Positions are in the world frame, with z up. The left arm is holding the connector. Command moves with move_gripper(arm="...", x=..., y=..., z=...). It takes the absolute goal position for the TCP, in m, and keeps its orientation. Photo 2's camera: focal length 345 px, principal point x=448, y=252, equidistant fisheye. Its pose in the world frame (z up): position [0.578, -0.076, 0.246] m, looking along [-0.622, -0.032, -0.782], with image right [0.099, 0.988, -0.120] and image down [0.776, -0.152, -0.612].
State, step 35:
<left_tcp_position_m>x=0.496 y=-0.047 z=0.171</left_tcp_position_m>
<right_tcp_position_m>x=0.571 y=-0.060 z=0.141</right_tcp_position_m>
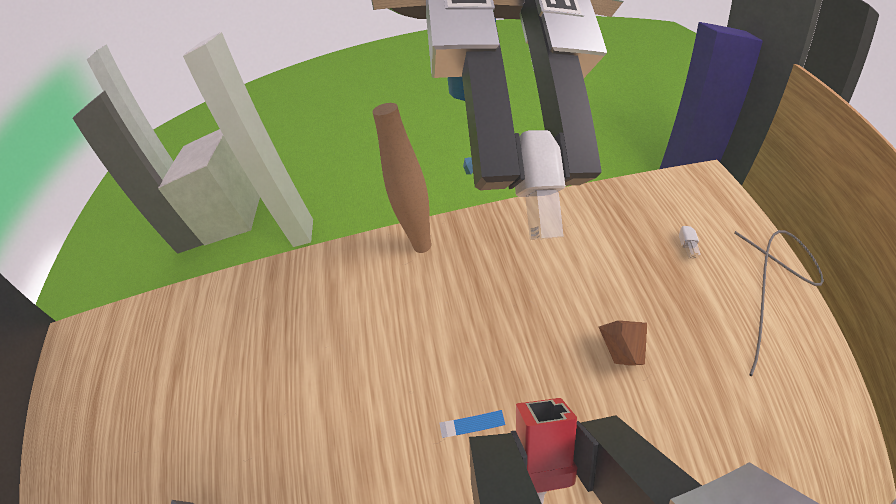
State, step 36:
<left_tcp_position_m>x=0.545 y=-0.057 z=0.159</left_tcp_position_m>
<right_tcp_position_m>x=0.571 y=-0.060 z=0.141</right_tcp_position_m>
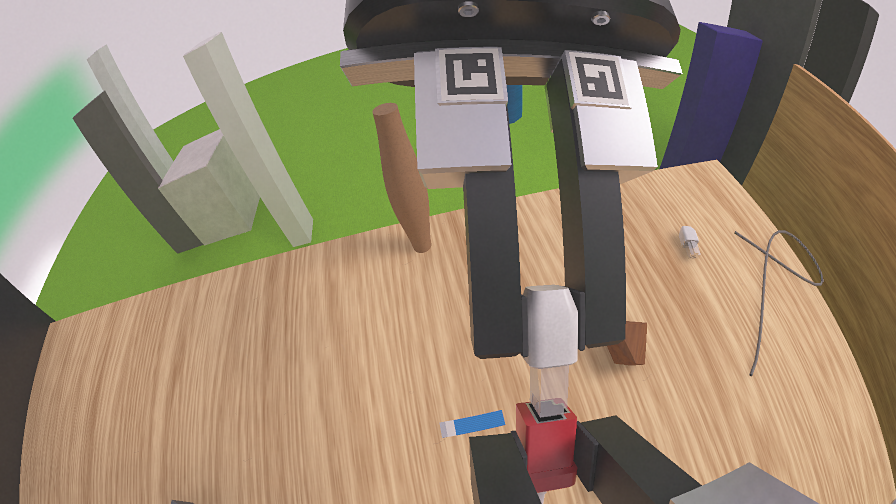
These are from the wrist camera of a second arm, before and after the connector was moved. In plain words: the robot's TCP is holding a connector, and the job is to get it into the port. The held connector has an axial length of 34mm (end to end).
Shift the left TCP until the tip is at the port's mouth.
move_gripper(arm="left", x=0.546, y=-0.057, z=0.158)
